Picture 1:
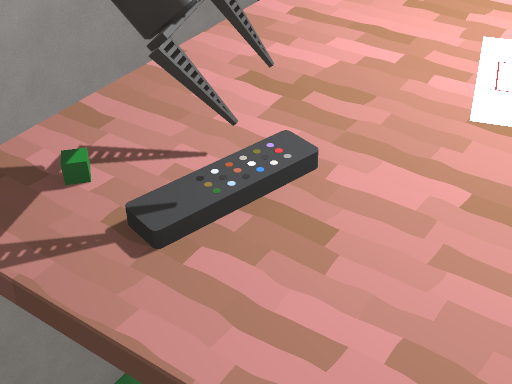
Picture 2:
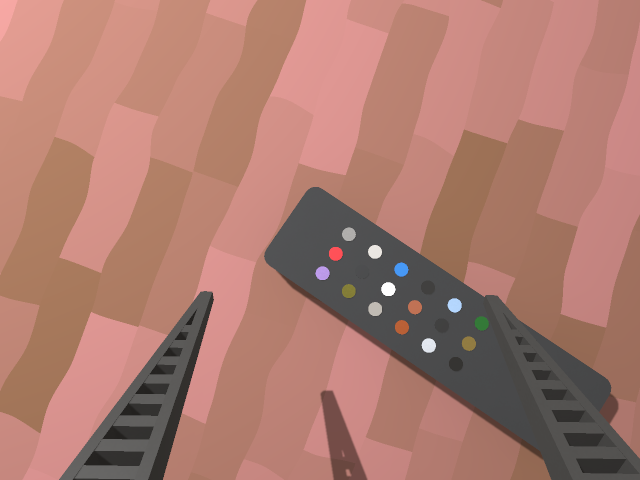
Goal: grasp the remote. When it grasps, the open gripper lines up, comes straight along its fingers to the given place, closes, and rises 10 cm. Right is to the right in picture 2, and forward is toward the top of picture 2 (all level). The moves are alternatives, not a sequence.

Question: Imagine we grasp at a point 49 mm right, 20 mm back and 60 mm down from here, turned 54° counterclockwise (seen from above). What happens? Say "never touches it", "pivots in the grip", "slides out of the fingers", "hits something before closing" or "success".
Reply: success

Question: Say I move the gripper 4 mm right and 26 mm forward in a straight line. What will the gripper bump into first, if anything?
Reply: Nothing

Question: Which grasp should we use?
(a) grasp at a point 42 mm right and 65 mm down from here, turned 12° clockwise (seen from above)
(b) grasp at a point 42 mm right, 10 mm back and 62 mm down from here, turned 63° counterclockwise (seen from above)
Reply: (b)
